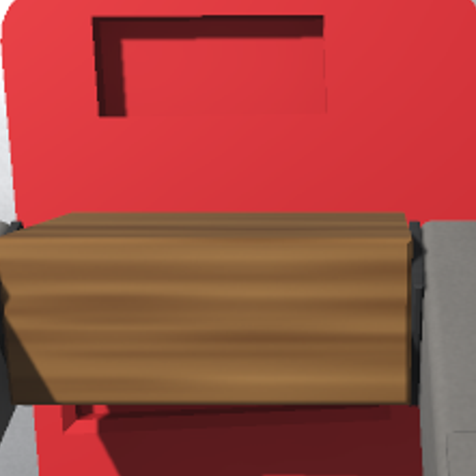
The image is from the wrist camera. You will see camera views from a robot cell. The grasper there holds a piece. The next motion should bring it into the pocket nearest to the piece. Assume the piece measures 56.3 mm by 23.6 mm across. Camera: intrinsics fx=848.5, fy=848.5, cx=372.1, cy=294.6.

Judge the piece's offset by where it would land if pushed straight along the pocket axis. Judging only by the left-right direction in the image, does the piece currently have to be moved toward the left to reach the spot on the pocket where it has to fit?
Yes

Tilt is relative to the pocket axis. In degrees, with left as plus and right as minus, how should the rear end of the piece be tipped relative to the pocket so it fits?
-4°

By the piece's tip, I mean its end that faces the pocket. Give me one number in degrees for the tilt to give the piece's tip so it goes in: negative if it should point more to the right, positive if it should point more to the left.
+4°

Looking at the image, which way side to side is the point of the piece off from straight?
Right

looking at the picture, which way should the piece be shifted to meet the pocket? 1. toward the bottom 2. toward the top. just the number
1

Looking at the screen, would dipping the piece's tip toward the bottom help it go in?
Yes
